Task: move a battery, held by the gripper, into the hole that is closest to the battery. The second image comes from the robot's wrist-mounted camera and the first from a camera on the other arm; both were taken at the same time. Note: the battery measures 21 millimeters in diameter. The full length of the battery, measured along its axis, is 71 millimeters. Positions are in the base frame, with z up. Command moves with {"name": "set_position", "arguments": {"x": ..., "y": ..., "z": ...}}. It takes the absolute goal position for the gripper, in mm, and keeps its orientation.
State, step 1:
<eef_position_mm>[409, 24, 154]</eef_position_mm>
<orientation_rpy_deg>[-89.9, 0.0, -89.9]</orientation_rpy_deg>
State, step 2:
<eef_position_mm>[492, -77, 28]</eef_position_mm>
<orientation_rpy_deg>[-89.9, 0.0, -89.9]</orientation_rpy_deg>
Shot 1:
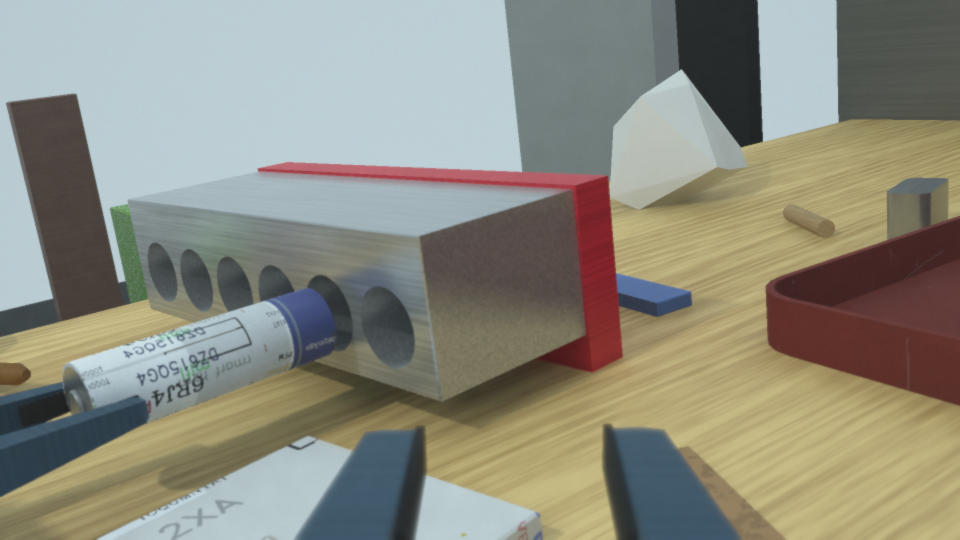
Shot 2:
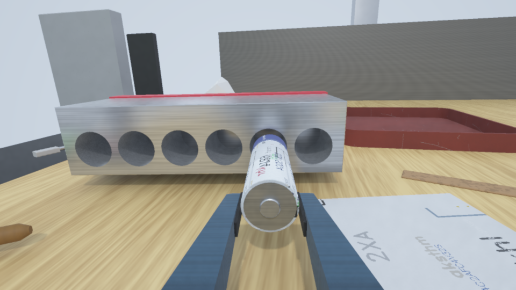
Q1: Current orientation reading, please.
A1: [-89.9, 0.0, -89.9]
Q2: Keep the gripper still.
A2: {"name": "set_position", "arguments": {"x": 492, "y": -77, "z": 28}}
